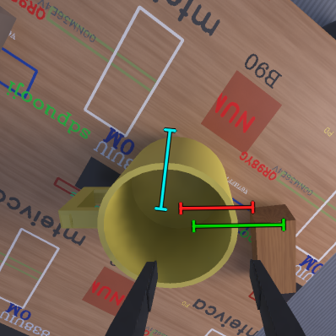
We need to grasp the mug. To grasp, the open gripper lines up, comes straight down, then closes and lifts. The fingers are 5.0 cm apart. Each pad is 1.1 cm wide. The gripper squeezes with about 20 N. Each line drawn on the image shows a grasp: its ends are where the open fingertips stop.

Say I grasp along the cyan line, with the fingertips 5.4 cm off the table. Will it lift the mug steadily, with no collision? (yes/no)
yes
